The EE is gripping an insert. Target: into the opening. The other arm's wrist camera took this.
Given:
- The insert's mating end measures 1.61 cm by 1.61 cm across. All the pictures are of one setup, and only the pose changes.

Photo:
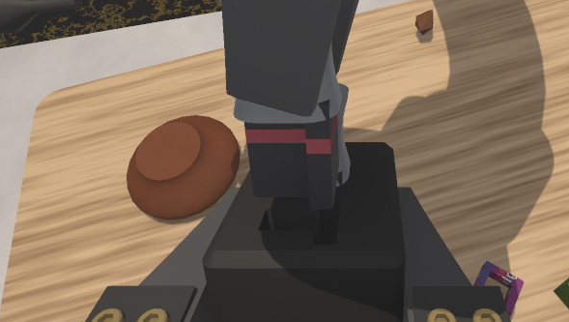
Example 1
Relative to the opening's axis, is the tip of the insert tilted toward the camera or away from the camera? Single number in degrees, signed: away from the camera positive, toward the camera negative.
0
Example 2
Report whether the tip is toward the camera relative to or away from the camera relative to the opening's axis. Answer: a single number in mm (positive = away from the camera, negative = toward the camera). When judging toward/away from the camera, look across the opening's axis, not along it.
0.0
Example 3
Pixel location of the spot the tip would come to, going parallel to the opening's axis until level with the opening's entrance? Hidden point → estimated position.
(300, 219)
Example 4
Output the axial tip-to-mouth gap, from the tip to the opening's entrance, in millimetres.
7.8 mm

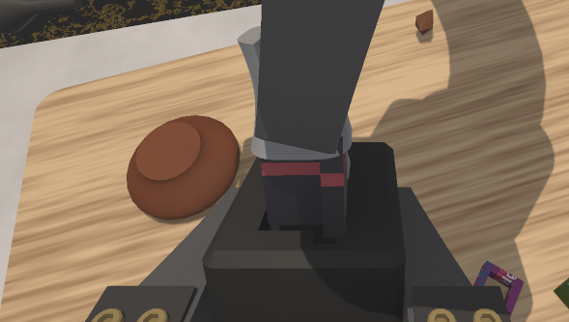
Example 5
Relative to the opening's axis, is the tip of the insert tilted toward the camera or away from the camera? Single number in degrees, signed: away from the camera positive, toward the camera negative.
0
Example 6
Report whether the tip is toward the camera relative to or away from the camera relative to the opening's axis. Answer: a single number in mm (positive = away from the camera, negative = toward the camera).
1.0
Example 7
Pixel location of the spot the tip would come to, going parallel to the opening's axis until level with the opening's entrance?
(309, 215)
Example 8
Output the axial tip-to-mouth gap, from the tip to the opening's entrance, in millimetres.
0.2 mm

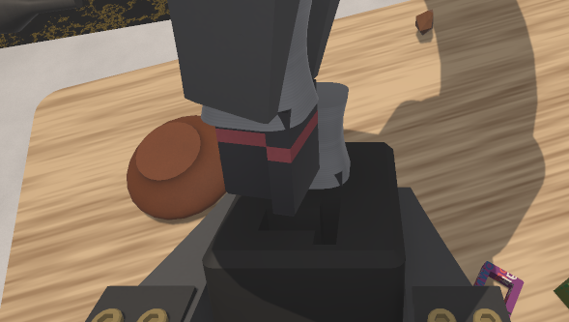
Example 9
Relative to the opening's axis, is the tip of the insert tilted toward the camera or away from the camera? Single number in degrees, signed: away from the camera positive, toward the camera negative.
3
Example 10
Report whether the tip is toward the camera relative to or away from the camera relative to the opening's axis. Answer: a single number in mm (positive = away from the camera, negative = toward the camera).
1.3
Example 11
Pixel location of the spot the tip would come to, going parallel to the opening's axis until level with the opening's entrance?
(274, 219)
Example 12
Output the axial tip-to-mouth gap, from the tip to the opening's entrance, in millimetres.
7.7 mm
